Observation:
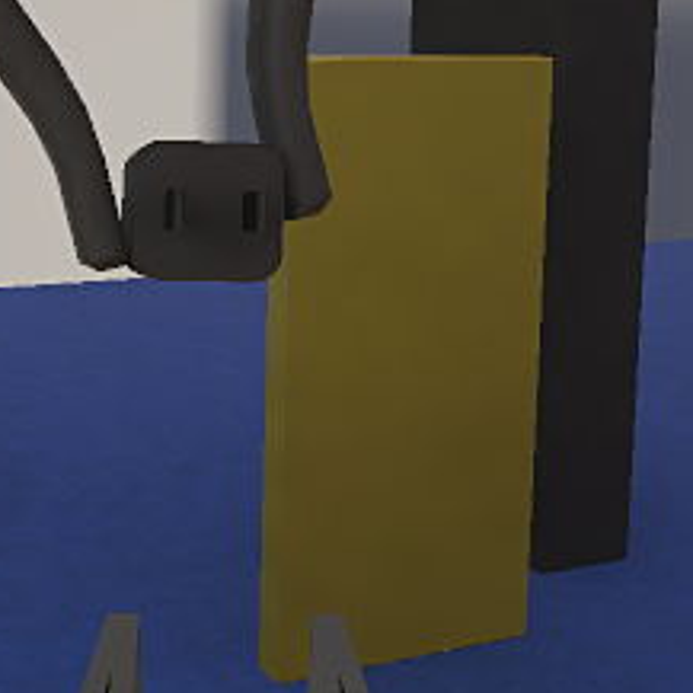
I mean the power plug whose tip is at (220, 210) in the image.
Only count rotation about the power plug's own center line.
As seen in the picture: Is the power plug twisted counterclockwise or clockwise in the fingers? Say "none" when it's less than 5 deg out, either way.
Clockwise
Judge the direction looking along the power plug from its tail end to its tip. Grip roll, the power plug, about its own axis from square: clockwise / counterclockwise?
Counterclockwise
